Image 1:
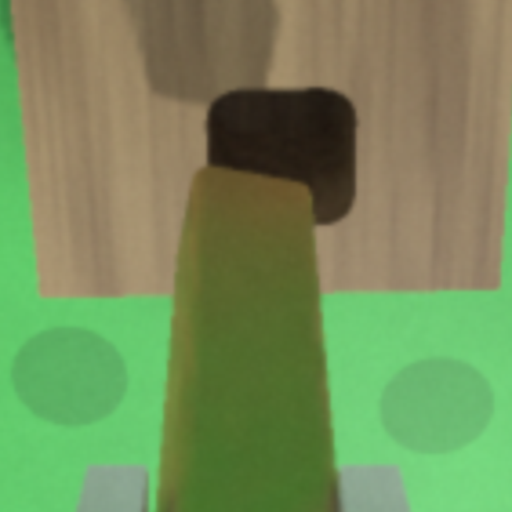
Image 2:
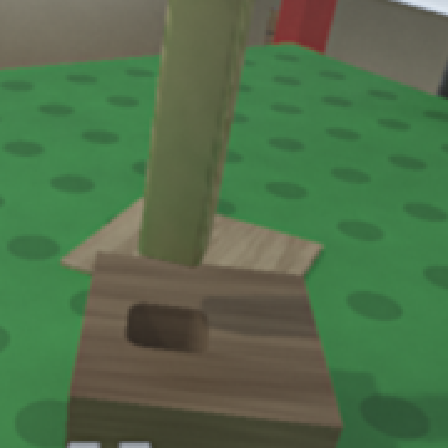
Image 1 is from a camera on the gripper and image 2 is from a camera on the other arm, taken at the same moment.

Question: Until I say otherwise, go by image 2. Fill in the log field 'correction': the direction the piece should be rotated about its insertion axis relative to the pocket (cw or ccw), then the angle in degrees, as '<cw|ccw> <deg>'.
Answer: ccw 13
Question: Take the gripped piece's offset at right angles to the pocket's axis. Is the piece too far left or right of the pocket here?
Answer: left
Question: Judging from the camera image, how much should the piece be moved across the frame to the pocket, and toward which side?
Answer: 1.5 mm toward the right
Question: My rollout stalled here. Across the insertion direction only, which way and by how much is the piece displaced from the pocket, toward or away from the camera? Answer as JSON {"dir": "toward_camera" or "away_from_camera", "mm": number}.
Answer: {"dir": "away_from_camera", "mm": 5.6}
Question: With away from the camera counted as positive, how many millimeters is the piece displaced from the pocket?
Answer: 5.6 mm
